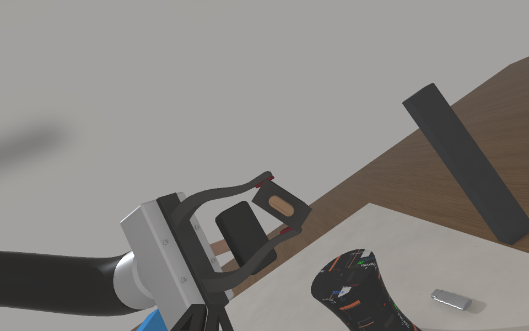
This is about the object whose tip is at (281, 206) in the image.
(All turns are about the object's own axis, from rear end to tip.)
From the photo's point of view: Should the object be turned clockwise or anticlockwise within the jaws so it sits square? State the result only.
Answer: Clockwise
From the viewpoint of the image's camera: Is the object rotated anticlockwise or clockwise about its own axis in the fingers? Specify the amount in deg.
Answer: Anticlockwise, 28°
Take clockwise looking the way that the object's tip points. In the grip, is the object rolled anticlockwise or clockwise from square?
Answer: Clockwise
